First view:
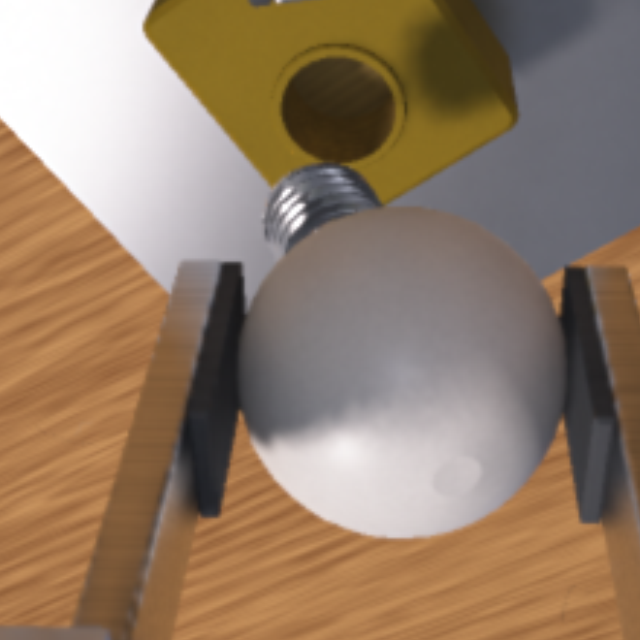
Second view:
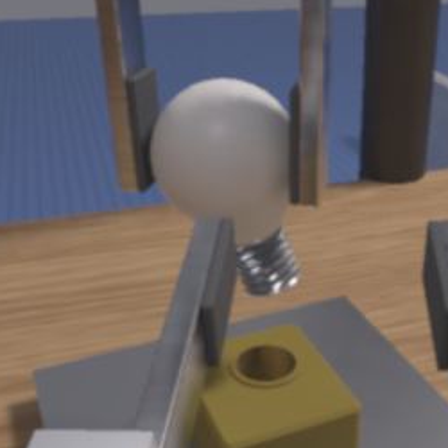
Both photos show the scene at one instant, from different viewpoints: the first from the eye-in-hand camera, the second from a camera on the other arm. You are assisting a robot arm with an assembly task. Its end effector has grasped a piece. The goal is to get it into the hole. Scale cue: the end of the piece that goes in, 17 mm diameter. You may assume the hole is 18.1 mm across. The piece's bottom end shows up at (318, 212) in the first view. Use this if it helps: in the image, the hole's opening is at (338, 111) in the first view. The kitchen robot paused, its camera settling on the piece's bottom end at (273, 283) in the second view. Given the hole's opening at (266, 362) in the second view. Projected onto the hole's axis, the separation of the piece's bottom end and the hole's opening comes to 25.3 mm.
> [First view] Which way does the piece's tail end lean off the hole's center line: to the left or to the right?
right
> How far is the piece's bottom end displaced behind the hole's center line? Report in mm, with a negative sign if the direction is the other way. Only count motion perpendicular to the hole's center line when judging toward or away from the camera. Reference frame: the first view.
4
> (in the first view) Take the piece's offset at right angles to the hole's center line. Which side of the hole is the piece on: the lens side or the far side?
the far side
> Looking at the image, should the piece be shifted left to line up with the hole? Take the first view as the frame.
No
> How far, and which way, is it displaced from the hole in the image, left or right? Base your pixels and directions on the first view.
1 mm left
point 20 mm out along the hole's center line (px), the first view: (331, 169)
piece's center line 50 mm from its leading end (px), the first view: (431, 428)
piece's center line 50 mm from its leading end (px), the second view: (211, 115)
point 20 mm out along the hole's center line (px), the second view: (264, 305)
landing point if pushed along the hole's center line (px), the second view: (274, 355)
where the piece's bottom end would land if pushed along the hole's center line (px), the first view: (328, 134)
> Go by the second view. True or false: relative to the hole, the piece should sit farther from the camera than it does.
False
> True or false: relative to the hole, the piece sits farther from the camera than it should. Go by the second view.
True
